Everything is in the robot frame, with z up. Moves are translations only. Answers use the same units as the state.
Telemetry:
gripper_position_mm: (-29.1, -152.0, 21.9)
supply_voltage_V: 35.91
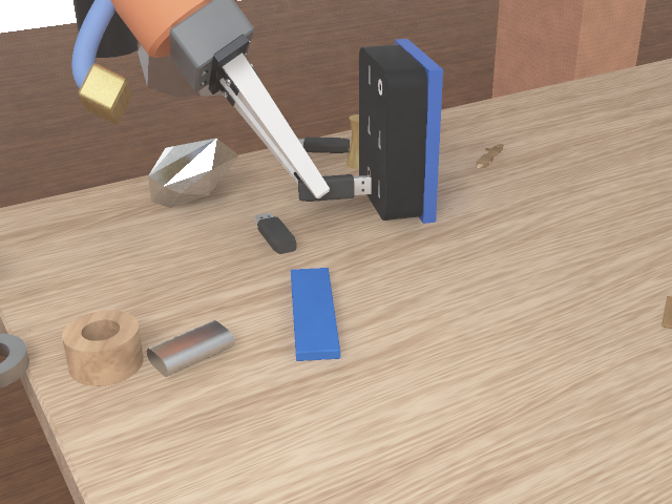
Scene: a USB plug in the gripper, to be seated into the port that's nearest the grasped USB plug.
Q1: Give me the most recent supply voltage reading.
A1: 35.91 V
